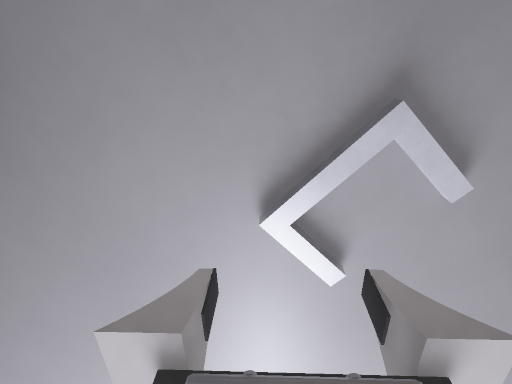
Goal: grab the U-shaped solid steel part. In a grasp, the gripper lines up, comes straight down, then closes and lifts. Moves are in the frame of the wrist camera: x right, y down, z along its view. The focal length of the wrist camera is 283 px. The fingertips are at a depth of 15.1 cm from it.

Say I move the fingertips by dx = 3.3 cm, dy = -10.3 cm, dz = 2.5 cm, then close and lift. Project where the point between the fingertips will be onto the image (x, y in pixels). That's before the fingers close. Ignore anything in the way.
(338, 102)

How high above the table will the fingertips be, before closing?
0.8 cm

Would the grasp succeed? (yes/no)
no

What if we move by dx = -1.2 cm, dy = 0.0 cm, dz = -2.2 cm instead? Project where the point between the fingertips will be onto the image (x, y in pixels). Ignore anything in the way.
(268, 296)

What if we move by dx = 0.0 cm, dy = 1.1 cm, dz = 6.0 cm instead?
(279, 270)

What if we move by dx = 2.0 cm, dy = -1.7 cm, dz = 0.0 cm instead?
(326, 249)

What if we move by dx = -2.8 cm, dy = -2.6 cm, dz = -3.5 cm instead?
(232, 243)
